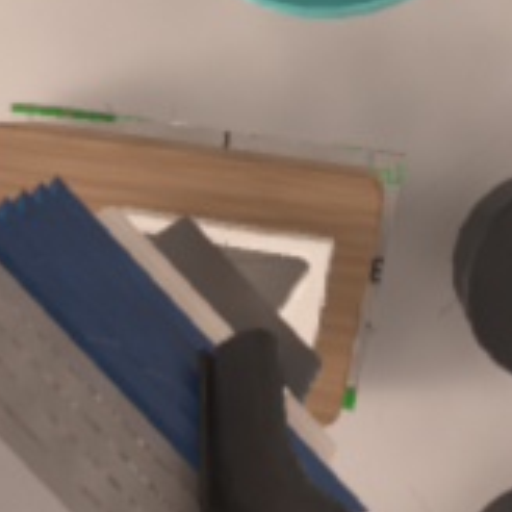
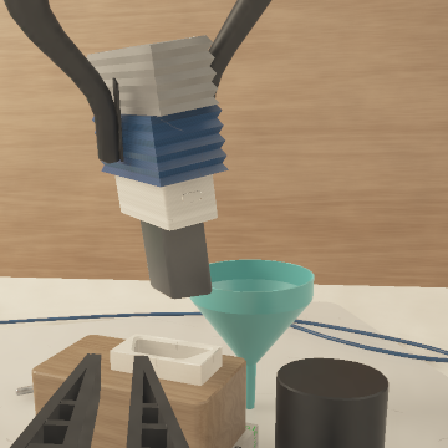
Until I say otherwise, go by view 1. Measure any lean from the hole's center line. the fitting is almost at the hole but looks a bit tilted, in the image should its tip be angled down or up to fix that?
its tip should be angled down.
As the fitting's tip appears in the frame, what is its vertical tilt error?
Tip tilted up
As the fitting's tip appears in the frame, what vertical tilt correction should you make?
Tip tilted down
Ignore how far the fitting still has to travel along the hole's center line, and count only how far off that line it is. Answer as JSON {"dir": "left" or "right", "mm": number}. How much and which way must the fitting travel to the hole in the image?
{"dir": "left", "mm": 5.4}
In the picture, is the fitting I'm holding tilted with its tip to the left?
No
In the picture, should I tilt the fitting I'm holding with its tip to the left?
Yes
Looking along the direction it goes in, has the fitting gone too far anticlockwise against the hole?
No
